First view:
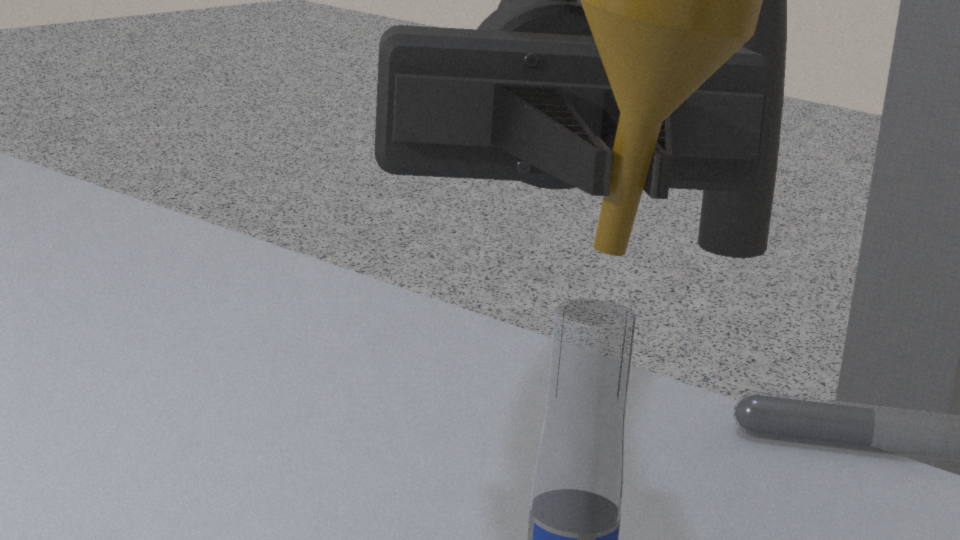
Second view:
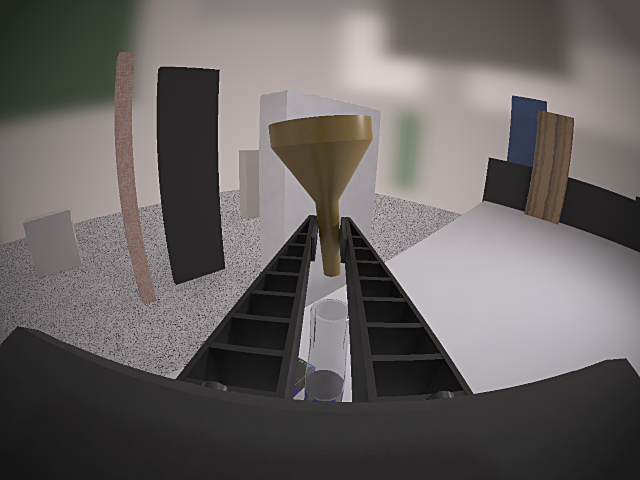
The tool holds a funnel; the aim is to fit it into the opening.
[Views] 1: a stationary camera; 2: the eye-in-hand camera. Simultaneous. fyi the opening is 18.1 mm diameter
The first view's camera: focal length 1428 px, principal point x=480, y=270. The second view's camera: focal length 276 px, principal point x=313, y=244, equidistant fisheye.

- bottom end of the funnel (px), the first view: x=609, y=250
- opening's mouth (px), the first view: x=595, y=312
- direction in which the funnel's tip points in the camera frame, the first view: [-0.20, 0.93, 0.31]
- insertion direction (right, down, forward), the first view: [-0.07, 0.94, 0.32]
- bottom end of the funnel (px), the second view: x=332, y=272
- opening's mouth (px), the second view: x=331, y=310
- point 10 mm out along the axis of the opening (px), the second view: x=333, y=294
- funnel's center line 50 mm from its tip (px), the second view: x=324, y=175
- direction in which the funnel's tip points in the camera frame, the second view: [0.09, 0.93, 0.36]
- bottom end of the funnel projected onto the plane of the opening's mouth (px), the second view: x=329, y=304
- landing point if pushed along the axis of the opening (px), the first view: x=602, y=318

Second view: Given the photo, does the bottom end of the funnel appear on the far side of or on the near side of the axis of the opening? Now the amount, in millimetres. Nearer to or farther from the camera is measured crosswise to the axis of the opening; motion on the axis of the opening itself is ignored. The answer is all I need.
far side, 5 mm

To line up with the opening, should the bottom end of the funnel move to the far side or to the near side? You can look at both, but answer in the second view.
near side

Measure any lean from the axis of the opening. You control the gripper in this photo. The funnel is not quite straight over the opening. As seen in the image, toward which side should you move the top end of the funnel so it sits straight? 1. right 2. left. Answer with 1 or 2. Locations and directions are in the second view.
1

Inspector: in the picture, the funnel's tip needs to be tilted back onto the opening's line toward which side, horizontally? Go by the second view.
Left
